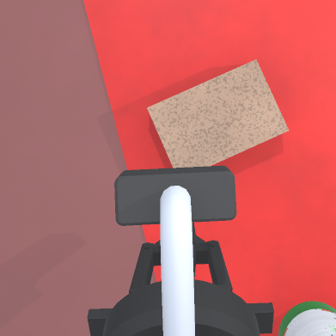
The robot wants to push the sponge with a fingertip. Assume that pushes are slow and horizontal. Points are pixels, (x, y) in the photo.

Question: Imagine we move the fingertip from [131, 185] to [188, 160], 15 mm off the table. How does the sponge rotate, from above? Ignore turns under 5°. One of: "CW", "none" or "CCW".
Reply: CCW
